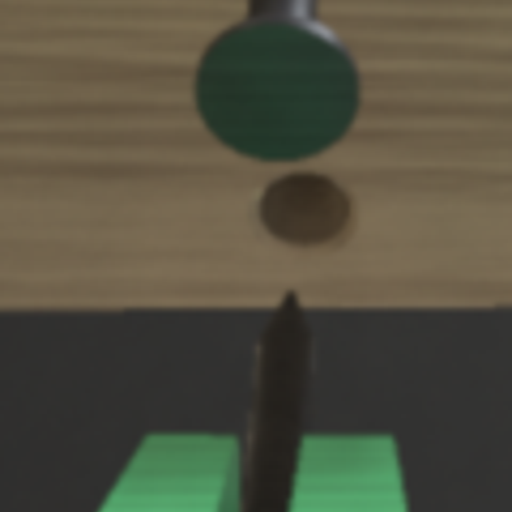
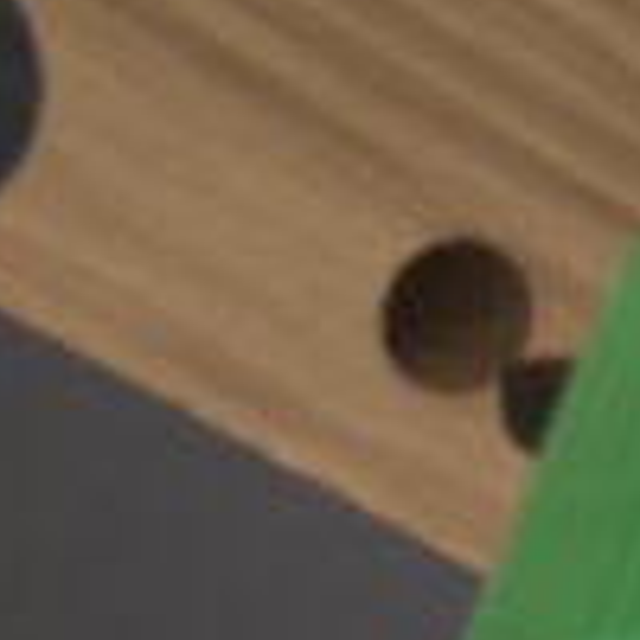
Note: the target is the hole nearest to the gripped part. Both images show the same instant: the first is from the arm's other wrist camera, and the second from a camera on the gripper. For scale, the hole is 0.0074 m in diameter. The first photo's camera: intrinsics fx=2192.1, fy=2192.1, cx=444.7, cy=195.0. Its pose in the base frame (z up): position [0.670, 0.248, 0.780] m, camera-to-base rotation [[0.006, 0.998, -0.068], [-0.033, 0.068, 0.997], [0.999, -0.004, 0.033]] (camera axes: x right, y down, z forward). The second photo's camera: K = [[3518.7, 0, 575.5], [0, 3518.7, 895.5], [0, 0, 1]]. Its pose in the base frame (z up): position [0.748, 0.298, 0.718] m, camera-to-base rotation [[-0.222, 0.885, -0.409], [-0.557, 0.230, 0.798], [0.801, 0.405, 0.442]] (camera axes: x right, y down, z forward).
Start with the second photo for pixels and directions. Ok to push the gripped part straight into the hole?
Yes. It's lined up and straight, so guide it straight in.
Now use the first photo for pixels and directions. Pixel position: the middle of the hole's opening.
[303, 215]
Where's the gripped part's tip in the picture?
[291, 292]
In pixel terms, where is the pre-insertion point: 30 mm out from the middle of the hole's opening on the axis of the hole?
[293, 472]
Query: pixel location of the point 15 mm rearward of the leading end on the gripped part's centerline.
[281, 420]
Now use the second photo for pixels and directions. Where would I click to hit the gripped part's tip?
[508, 370]
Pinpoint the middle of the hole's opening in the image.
[462, 321]
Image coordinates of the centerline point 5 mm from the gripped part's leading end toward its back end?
[540, 397]
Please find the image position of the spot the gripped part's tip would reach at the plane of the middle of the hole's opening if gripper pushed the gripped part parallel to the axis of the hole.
[448, 314]
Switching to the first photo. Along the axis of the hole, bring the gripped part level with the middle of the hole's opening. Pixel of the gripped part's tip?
[294, 215]
